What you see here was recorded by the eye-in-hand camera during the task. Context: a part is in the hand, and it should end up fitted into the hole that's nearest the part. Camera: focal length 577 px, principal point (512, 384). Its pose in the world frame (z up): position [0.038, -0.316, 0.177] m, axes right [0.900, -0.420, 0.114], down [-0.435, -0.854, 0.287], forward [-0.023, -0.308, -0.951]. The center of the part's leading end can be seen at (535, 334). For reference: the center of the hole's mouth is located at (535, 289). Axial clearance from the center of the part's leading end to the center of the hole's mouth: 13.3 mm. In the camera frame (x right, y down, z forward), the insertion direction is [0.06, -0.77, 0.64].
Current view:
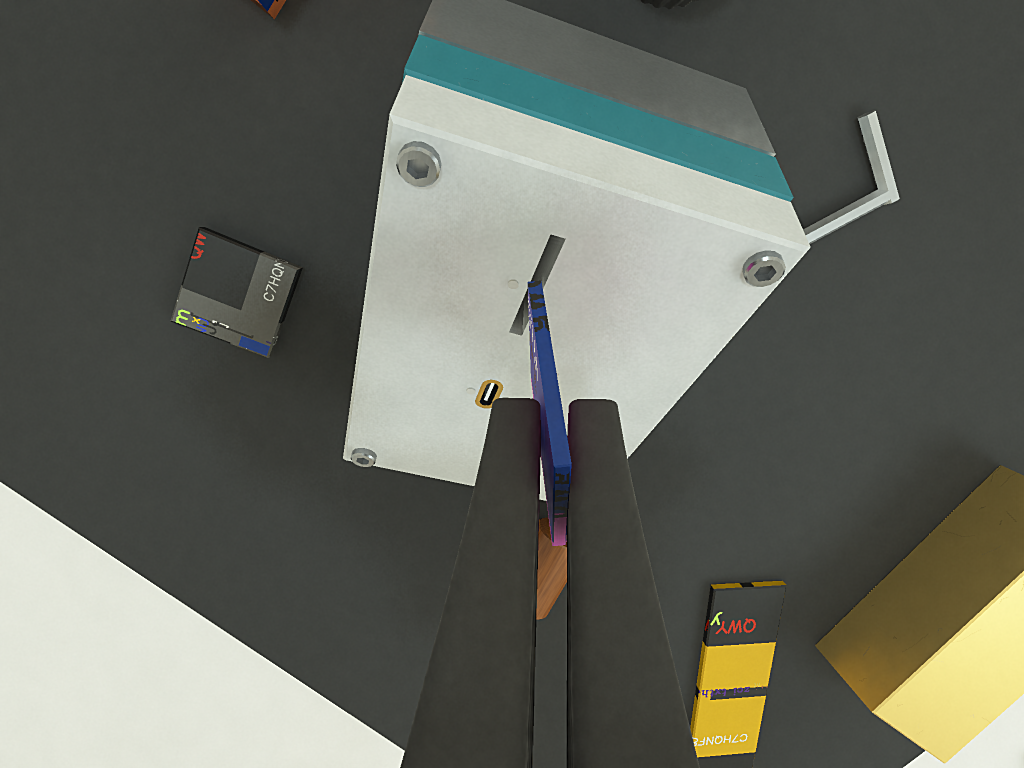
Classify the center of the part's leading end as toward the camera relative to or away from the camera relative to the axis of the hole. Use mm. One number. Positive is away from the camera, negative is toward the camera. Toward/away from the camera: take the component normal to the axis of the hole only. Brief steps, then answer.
Leading end at (535, 334), hole at (535, 289)
Gap along the axis ≈ 13.3 mm
Pushed straight in, it lands at (538, 282)
Its miss has a component of 7.3 px toward the camera
Scale that way ≈ 4.22 px/mm
Offset = 7.3 / 4.22 = 1.7 mm
Final answer: -1.7
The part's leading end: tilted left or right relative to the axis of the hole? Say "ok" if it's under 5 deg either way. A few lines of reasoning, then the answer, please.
Leading end at (535, 334)
30 mm back along its center line: (558, 497)
If it were straight, that would be at (527, 494)
The difference has a component of 31.4 px right
At about 7.46 px/mm, that's 31.4 / 7.46 = 4.2 mm
Its back end leans asin(4.2 / 30) = 8° that way, so its leading end points left
Final answer: Left
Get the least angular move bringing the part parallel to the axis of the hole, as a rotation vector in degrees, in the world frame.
[-4, -5, -5]
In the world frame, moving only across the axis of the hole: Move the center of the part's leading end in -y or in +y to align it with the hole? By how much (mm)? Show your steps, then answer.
Move right ≈ -0.5 mm, along [0.88, -0.45, 0.16]
Move away from the camera ≈ 1.7 mm, along [-0.30, -0.78, -0.55]
y: -0.5 × -0.45 + 1.7 × -0.78 = -1.1 mm
Final answer: 1.1 mm -y
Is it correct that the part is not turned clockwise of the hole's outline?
Yes
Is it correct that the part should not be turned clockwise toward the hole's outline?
No
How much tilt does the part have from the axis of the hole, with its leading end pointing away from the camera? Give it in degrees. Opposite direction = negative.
-2
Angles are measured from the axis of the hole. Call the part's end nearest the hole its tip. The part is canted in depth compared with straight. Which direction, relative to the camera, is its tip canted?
Toward the camera
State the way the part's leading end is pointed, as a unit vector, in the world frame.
[0.26, 0.52, -0.82]
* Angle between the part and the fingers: 8 deg
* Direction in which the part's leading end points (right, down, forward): [-0.08, -0.79, 0.61]
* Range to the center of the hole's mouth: 10.8 cm
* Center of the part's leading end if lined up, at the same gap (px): (532, 341)
